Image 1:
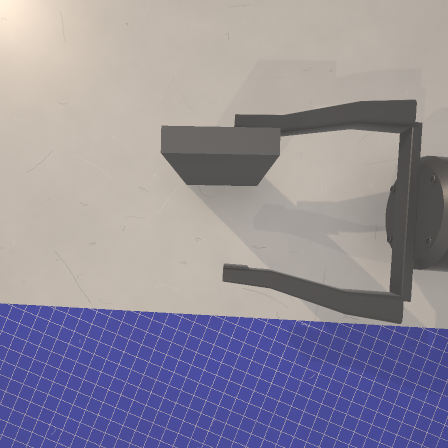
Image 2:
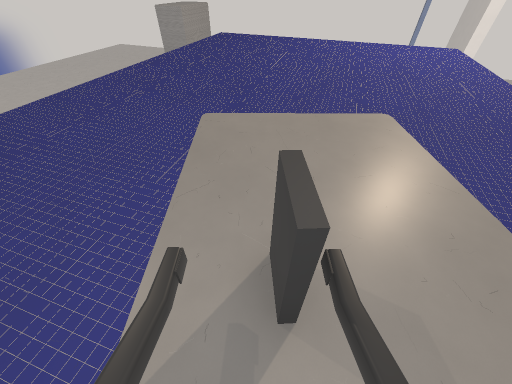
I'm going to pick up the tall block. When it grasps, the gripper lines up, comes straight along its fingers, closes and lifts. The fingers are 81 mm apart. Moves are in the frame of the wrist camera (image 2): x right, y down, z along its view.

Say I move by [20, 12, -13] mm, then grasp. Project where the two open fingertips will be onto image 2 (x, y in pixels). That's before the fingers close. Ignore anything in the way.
[216, 283] and [367, 284]

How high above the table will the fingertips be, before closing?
50 mm

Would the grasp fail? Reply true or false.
false

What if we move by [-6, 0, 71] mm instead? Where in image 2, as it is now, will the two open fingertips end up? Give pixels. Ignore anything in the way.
[202, 232] and [292, 233]

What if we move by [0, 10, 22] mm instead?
[195, 260] and [313, 261]
